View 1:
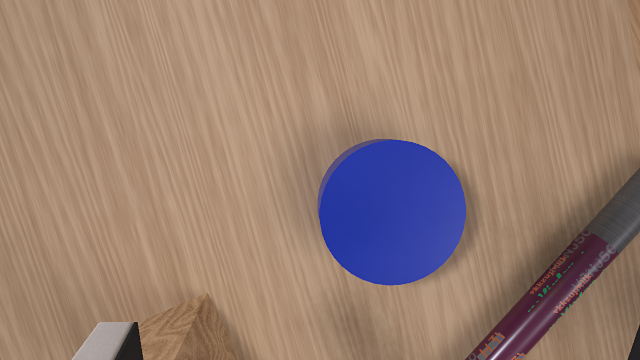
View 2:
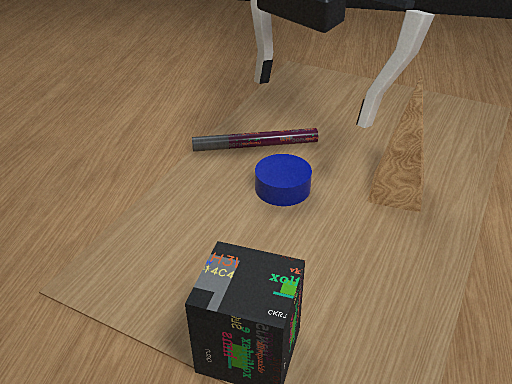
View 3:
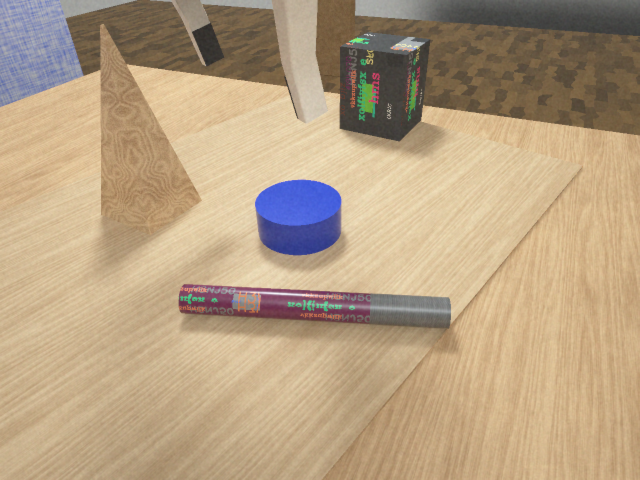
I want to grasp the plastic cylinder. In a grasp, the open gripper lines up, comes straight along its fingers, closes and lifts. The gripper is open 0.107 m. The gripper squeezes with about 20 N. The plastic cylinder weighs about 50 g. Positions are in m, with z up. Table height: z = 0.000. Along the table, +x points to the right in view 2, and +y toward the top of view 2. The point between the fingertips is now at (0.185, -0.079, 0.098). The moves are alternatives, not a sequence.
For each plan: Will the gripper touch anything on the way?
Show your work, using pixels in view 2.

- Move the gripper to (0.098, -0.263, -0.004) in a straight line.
Path of the gripper's tip: (309, 102) to (202, 348)
Height above the table: 0.098 m to -0.004 m
After 0.154 m, a finger hits the box at (297, 303).
Answer: Yes.

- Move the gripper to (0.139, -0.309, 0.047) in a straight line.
Path of the gripper's tip: (309, 102) to (258, 366)
Height above the table: 0.098 m to 0.047 m
After 0.203 m, a finger hits the box at (219, 259).
Answer: Yes.
